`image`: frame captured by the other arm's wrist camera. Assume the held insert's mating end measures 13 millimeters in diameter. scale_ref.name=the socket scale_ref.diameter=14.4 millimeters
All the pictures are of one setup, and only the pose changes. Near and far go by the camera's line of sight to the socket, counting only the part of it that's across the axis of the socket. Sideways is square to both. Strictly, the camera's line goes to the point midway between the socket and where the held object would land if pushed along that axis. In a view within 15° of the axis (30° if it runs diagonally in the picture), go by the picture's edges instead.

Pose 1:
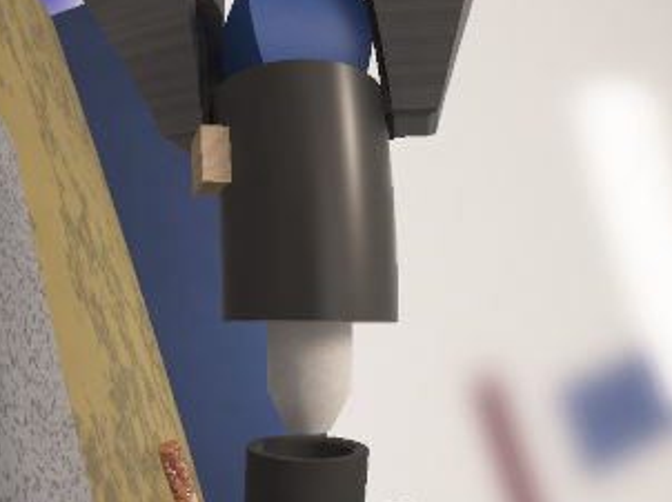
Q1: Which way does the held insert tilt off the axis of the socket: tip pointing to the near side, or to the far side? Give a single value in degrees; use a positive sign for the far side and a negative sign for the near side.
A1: 0

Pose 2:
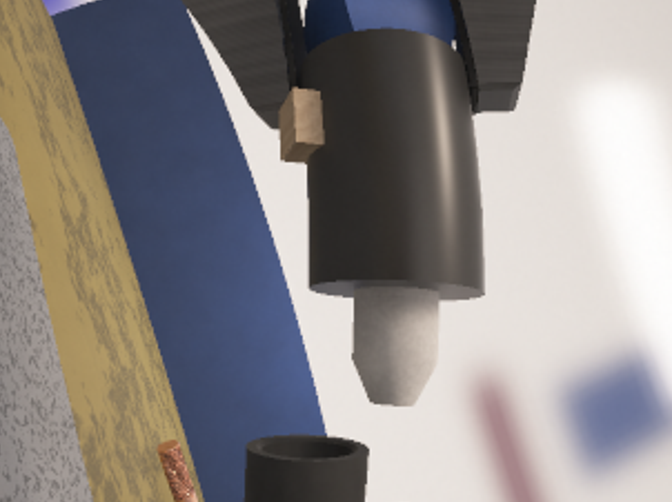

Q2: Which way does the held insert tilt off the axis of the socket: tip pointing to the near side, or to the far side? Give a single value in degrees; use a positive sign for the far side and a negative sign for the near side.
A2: -2

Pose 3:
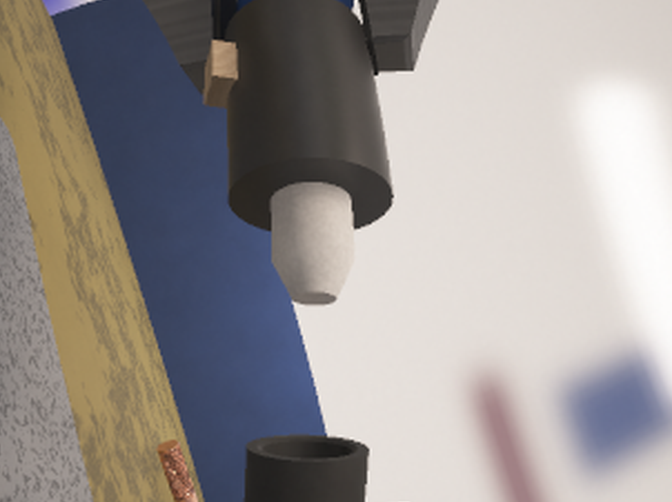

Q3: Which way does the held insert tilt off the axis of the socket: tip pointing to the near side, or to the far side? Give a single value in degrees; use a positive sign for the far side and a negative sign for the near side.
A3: -14

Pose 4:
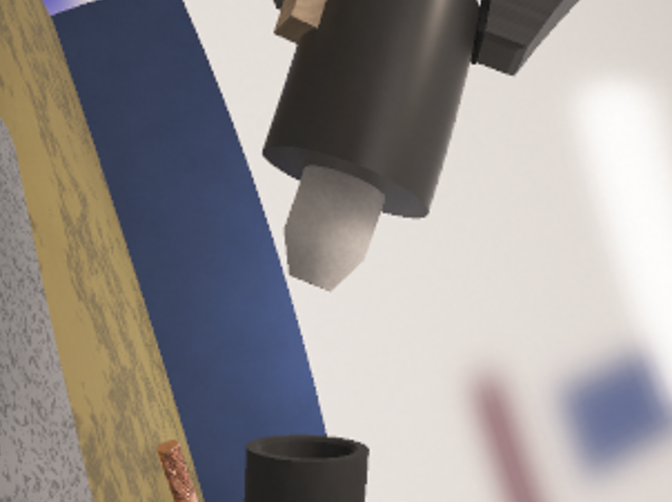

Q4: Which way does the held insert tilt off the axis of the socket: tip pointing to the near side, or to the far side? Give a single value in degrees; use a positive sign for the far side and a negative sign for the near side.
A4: 4
